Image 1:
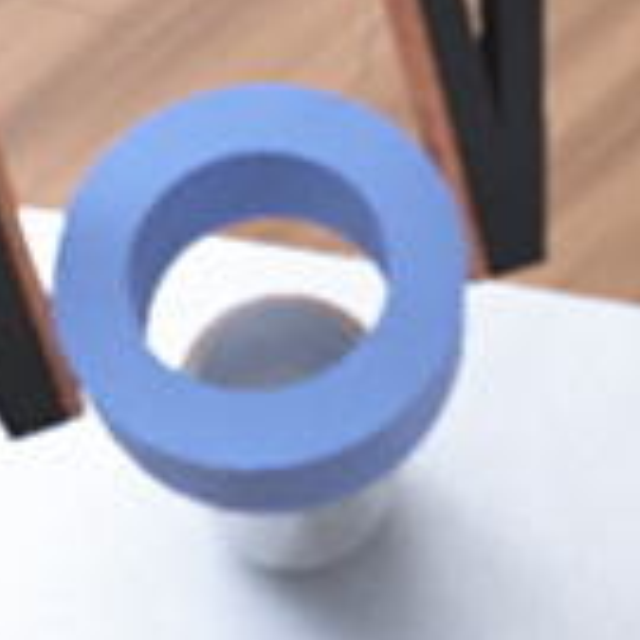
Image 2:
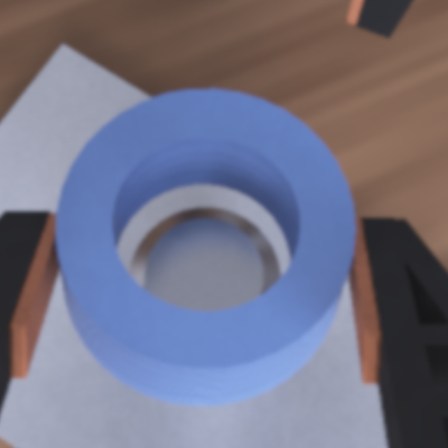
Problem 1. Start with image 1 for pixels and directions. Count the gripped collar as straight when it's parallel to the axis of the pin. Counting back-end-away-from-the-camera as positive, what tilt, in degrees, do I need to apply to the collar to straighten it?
6 degrees
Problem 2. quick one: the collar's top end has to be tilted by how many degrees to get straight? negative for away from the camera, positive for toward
-6°
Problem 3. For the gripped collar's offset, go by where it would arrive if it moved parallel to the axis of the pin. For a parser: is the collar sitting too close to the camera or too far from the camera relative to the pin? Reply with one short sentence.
It is too far from the camera.
